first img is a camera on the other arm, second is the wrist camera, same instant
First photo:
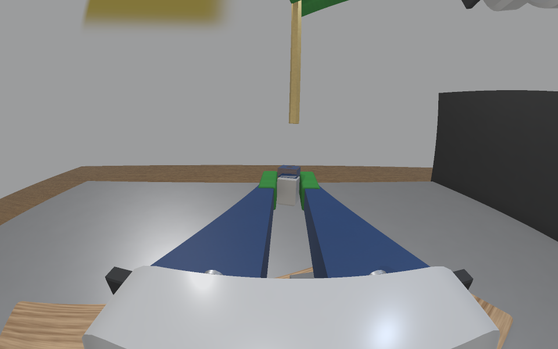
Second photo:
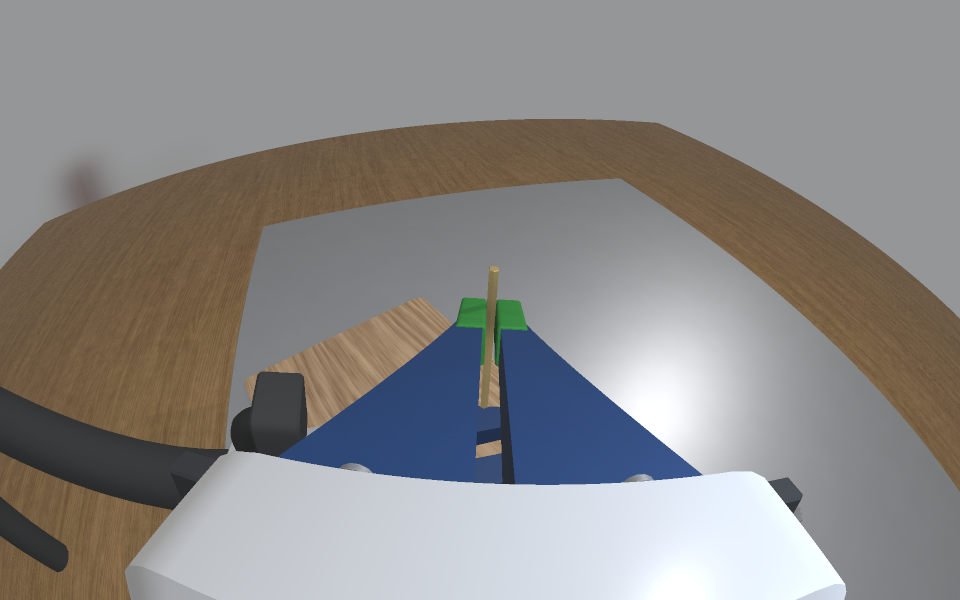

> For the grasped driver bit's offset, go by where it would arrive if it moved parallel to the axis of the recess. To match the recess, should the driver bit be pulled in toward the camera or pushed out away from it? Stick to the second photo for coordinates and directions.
Pushed out
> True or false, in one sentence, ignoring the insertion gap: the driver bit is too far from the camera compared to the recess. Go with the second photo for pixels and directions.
False, it is not too far from the camera.
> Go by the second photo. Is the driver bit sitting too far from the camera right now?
No
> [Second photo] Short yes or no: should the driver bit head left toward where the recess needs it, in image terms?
No
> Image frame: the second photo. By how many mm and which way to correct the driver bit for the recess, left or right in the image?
50 mm right
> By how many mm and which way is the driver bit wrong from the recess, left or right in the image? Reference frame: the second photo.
50 mm left
